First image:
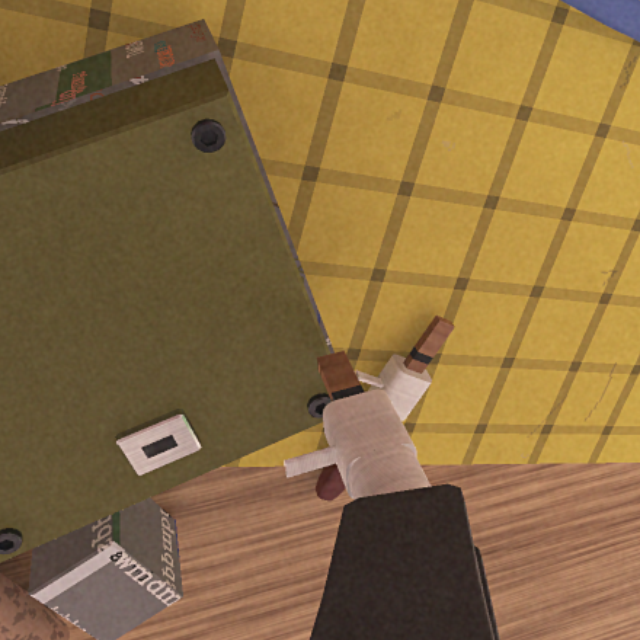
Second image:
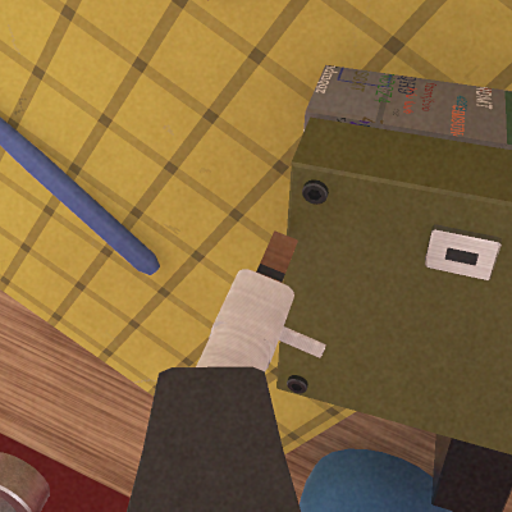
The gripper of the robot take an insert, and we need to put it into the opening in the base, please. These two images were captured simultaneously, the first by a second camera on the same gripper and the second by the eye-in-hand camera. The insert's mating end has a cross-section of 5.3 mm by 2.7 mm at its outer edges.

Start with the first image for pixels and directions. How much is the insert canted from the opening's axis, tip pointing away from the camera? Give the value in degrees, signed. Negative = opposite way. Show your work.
If it were straight, the insert would be seen about 40° from end-on
It's seen about 40° from end-on
Its tail end leans 40 - 40 = 0°
Answer: 0
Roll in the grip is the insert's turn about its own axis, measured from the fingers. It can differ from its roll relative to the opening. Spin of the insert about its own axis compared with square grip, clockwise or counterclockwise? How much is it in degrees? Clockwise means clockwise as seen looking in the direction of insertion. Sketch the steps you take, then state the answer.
Across its tip, its midline runs from (316, 362) to (344, 355)
Square in the fingers, that would run from (317, 365) to (343, 353)
So it's rolled about 12° clockwise
Answer: clockwise, 12°
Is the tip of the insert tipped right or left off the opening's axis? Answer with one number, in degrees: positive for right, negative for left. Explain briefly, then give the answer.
Tip at (330, 359)
30 mm back along its center line: (382, 472)
If it were straight, that would be at (378, 473)
The difference has a component of 4.9 px right
At about 6.43 px/mm, that's 4.9 / 6.43 = 0.8 mm
Its tail end leans asin(0.8 / 30) = 2° that way, so its tip points left
Answer: -2
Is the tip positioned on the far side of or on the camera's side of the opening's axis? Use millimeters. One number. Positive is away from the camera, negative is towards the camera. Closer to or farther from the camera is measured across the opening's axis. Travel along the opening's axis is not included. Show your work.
The first image: tip at (330, 359), opening at (159, 446)
The second image: tip at (284, 239), opening at (461, 256)
Let g be the gap along the axis, d the offset away from the first image's camera, and s the offset to the right in the first image
s ≈ 33.5 mm
In the first image it looks -10.5 mm out along the axis: 0.67 g + 0.73 d - 0.12 s = -10.5
In the second image it looks 0.2 mm out along the axis: 0.65 g - 0.72 d - 0.23 s = 0.2
Solving: g = 1.2 mm, d = -9.9 mm
Answer: -9.9
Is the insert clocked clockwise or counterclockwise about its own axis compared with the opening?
clockwise
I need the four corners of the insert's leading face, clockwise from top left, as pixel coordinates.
(316, 357), (343, 350), (345, 361), (317, 368)
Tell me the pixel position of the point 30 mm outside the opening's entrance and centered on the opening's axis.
(171, 582)
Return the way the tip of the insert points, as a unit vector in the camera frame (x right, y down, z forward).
[-0.36, -0.44, 0.82]
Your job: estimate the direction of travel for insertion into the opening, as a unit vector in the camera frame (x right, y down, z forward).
[-0.33, -0.45, 0.83]
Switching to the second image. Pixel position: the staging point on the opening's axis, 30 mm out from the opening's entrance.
(455, 380)
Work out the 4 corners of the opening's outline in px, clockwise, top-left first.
(447, 247), (479, 253), (475, 265), (444, 259)
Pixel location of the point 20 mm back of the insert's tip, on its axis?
(256, 306)
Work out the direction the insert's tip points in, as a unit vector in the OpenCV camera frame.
[0.35, -0.51, 0.79]
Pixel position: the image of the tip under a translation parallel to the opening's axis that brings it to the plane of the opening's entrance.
(286, 235)
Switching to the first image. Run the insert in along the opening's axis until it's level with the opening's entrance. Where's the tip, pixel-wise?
(329, 355)
